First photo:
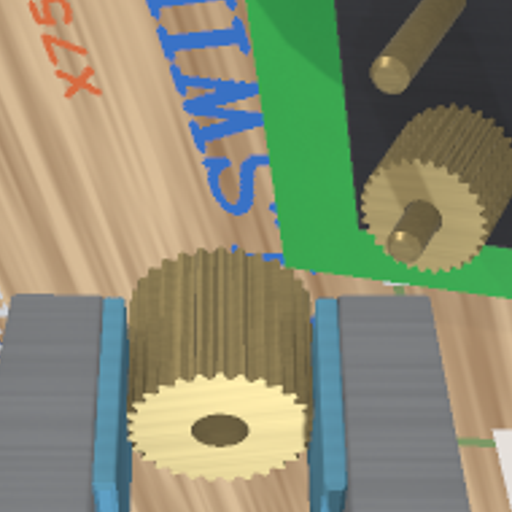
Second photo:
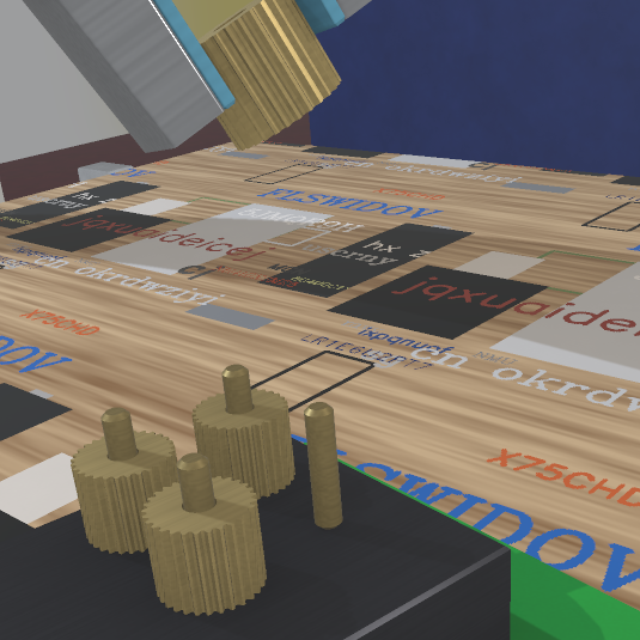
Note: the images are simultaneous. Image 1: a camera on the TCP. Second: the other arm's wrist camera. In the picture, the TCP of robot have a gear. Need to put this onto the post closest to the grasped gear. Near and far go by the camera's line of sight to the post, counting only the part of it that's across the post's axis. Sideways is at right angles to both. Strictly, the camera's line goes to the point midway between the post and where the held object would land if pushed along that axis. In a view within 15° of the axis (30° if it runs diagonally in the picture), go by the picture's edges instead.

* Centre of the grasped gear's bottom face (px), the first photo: (220, 306)
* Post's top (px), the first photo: (387, 78)
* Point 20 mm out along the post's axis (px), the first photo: (328, 156)
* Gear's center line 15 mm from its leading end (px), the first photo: (220, 421)
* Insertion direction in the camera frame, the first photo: [0.43, -0.63, 0.64]
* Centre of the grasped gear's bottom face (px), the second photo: (288, 114)
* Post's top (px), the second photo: (318, 405)
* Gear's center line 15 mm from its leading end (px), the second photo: (234, 27)
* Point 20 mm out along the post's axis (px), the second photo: (308, 300)
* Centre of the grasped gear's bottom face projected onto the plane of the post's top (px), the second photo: (315, 403)
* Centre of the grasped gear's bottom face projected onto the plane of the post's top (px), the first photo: (386, 86)

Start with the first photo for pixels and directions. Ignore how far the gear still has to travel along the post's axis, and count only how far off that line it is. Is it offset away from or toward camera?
Away

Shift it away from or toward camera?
Toward

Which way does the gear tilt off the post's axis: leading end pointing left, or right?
Left

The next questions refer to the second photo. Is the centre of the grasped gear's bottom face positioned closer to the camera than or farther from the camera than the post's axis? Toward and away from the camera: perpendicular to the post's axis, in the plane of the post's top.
Farther
